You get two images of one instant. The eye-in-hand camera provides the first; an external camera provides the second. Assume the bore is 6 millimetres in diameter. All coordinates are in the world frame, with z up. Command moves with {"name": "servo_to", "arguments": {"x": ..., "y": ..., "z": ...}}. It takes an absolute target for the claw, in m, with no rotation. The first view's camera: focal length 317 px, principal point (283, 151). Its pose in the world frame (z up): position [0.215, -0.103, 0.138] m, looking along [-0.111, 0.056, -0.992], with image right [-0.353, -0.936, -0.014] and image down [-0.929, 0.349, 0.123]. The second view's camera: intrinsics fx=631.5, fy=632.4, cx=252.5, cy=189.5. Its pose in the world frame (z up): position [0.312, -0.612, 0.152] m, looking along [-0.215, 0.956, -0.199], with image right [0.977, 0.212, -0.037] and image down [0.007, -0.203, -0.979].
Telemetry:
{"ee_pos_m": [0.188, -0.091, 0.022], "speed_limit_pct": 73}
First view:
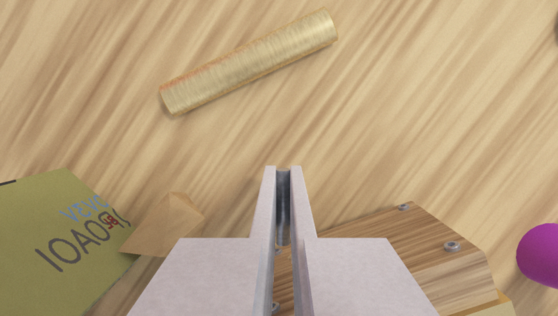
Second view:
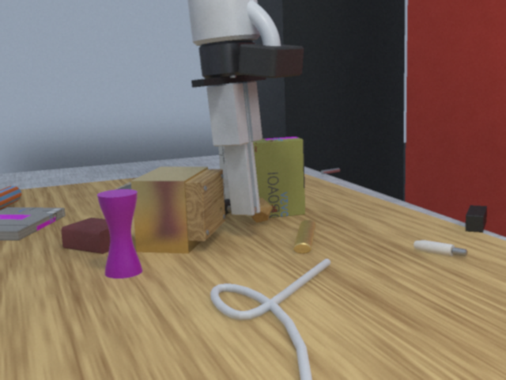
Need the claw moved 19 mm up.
{"name": "servo_to", "arguments": {"x": 0.188, "y": -0.091, "z": 0.041}}
